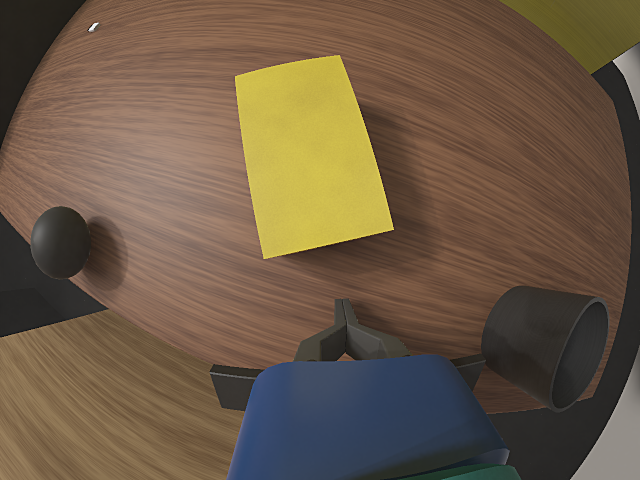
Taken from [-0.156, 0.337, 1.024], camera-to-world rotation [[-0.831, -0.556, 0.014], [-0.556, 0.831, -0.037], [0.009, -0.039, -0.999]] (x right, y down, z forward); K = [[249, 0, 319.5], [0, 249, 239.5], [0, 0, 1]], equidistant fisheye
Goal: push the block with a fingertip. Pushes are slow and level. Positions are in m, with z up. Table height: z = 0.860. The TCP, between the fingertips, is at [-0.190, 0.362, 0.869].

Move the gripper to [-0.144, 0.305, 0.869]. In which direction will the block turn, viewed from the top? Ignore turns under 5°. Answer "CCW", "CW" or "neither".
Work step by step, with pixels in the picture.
The push goes from [341, 312] to [331, 197].
In the picture, it goes mostly up.
The center of mass is at [307, 156]. Projected to the push's height, it's at [308, 164].
The push's line passes right of the center of mass.
Pushing up, right of the center of mass, turns it counterclockwise.
Answer: CCW

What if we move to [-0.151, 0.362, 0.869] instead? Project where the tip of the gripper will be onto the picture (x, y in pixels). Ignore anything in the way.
[289, 279]

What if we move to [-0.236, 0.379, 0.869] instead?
[382, 364]

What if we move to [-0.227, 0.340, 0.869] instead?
[405, 312]

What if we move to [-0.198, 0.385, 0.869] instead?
[331, 346]

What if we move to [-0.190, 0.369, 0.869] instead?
[335, 321]
